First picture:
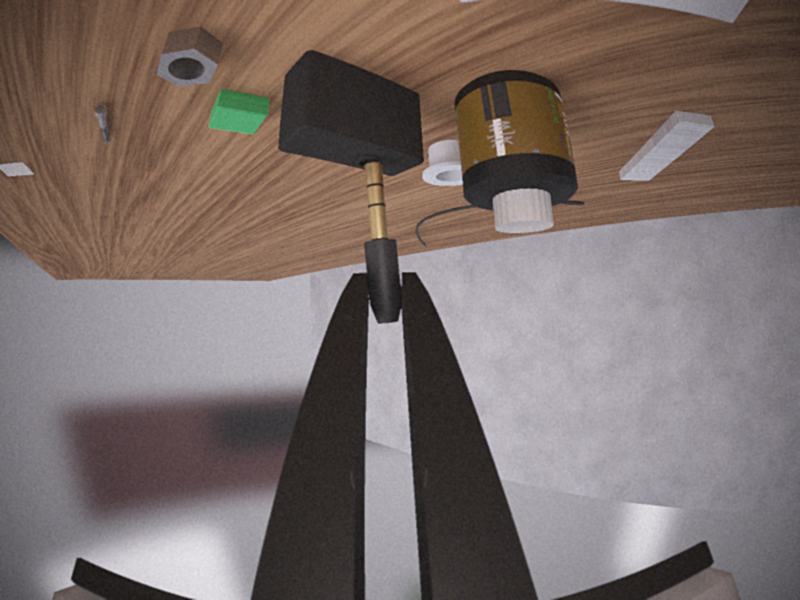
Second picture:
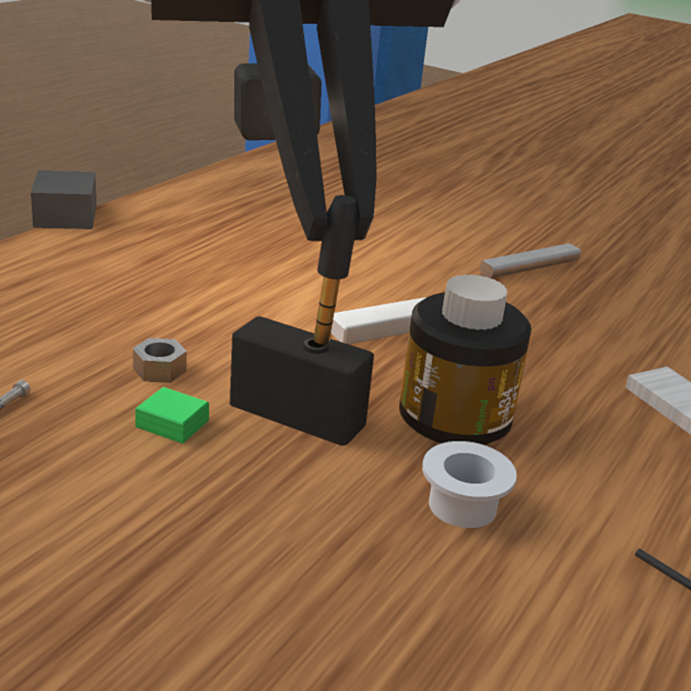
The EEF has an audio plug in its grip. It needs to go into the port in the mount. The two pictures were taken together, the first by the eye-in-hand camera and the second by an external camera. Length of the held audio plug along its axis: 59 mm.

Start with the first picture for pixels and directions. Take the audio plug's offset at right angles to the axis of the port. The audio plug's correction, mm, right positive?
-2.0 mm
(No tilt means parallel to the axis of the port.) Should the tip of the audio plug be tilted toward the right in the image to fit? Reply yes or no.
yes
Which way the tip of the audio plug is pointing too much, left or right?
It points too much to the left.
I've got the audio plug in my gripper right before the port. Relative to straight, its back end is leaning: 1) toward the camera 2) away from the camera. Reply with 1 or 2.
2
